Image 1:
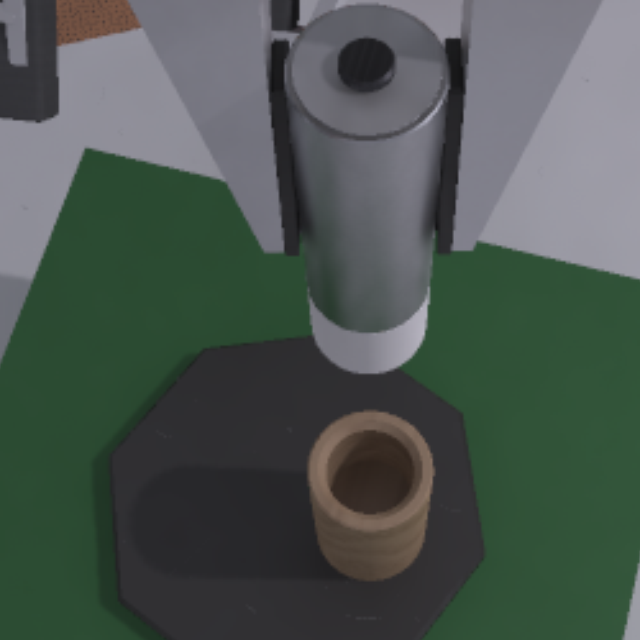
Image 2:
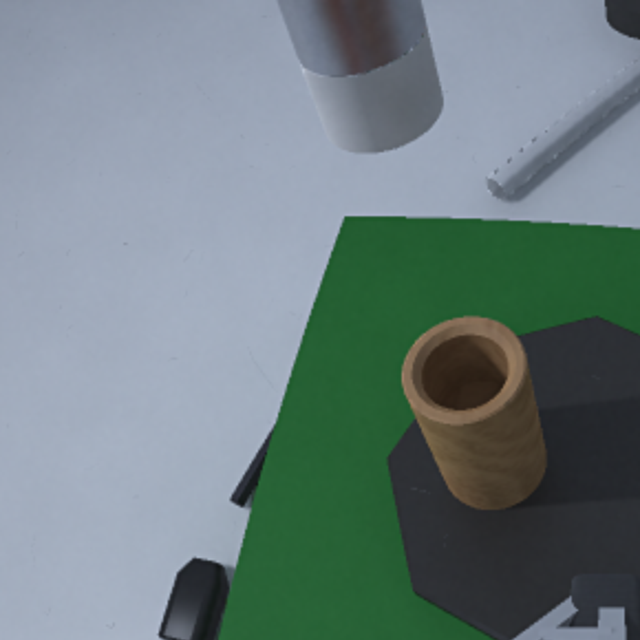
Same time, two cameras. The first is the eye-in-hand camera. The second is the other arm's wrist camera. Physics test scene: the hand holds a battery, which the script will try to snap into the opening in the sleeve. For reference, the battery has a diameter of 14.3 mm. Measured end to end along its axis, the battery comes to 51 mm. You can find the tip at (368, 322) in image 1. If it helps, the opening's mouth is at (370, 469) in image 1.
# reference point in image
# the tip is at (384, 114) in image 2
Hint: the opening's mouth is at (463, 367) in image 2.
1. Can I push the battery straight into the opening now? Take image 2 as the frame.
Yes. It's lined up and straight, so guide it straight in.
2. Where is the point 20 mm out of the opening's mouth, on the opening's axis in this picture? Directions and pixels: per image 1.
(369, 427)
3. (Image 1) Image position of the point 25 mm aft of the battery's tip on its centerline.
(368, 219)
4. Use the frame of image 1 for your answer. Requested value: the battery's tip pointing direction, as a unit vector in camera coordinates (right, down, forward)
[0.00, 0.31, 0.95]
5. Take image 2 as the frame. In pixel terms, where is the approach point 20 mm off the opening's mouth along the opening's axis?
(441, 297)
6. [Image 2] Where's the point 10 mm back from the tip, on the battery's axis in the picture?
(364, 49)
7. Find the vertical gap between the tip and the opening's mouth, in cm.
5.74 cm
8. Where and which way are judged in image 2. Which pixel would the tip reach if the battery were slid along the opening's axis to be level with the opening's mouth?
(463, 367)
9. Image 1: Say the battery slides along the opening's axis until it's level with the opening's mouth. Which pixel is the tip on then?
(370, 469)
